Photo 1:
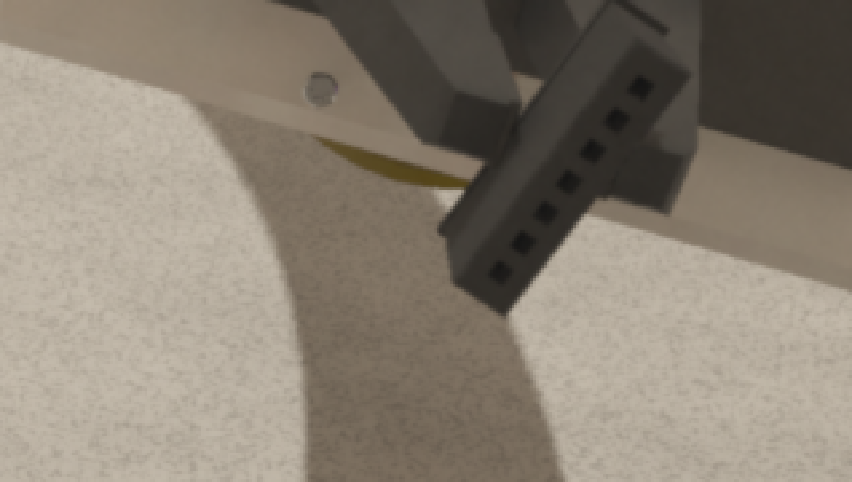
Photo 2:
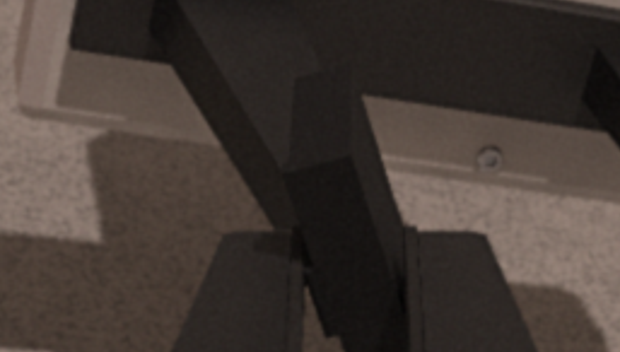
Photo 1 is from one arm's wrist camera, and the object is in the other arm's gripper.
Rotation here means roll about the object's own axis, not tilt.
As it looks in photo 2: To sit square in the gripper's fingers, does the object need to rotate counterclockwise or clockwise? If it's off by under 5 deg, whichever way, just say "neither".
clockwise
